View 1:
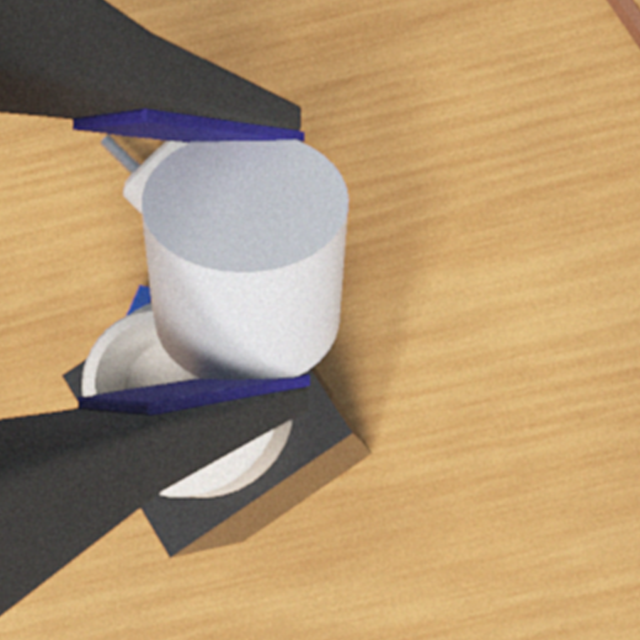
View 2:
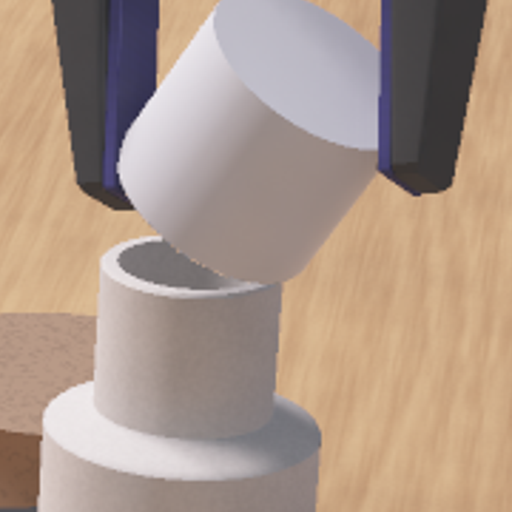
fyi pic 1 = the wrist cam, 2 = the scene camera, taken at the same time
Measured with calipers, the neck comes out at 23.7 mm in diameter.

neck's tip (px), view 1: [152, 380]
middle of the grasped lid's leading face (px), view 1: [247, 314]
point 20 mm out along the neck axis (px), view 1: [119, 365]
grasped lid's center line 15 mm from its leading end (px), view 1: [246, 244]
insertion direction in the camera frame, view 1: [0.09, 0.24, 0.97]
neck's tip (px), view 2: [192, 263]
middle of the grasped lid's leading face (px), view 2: [212, 203]
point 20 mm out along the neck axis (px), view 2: [201, 118]
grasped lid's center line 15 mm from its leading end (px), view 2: [275, 119]
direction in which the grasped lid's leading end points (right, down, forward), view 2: [-0.41, 0.68, 0.60]
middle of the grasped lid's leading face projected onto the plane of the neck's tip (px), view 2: [205, 317]
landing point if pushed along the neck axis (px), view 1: [261, 329]
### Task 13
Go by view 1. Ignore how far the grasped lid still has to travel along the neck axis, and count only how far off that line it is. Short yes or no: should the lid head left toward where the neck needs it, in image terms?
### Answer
Yes
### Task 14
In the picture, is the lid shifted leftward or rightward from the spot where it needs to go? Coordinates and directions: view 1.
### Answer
It's shifted rightward.
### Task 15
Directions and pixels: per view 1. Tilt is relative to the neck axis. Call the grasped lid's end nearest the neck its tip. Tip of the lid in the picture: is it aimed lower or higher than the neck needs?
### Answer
lower
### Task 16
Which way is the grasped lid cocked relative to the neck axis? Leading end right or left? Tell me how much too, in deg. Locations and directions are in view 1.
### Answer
6.5 degrees left
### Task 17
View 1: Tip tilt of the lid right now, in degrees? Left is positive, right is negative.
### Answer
+6.5°
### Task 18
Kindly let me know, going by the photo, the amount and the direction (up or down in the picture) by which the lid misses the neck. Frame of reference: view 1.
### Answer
Up, 8.0 mm
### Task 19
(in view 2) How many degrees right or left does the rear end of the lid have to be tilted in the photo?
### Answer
27.1° left.
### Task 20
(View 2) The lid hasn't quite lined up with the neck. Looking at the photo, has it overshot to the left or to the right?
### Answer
It has overshot to the right.
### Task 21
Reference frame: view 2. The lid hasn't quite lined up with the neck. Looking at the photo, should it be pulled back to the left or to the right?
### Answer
It should be pulled back to the left.
